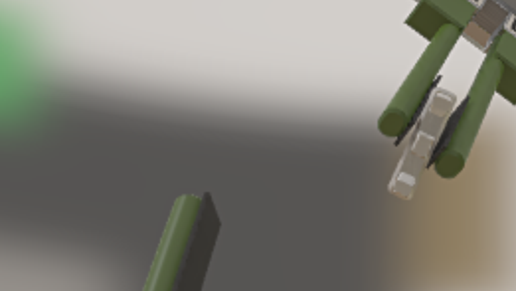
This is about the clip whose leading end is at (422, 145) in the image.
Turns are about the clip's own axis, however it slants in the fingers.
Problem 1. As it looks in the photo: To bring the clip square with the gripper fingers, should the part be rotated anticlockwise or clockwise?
Clockwise
